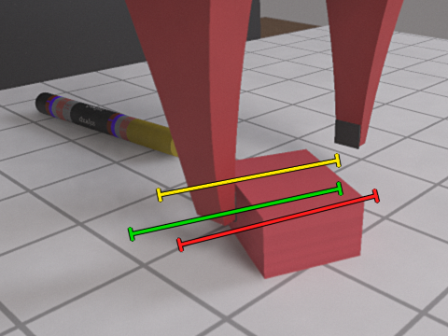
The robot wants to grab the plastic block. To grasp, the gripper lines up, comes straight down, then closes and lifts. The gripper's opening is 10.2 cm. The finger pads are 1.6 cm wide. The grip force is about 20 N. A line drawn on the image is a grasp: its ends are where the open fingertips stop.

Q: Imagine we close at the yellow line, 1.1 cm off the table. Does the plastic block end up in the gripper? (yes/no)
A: no
